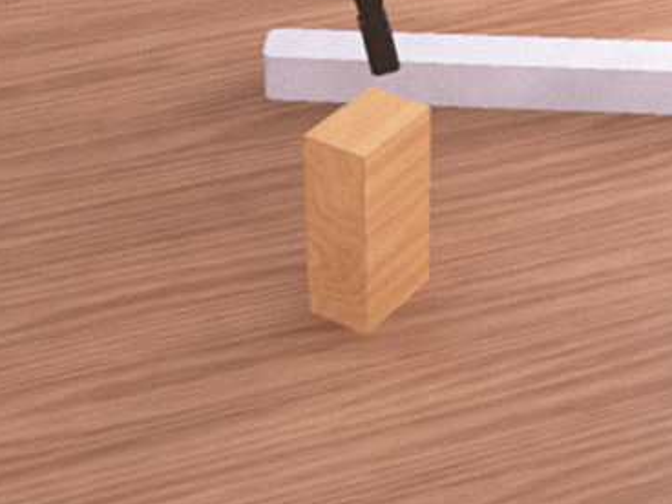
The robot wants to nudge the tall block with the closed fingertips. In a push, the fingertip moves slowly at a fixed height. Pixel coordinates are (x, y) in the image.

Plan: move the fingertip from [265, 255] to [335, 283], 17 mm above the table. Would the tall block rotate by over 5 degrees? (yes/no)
yes

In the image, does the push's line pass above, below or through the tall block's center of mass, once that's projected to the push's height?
Below it

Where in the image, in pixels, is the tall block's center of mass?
[368, 210]

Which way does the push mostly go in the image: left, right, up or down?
right
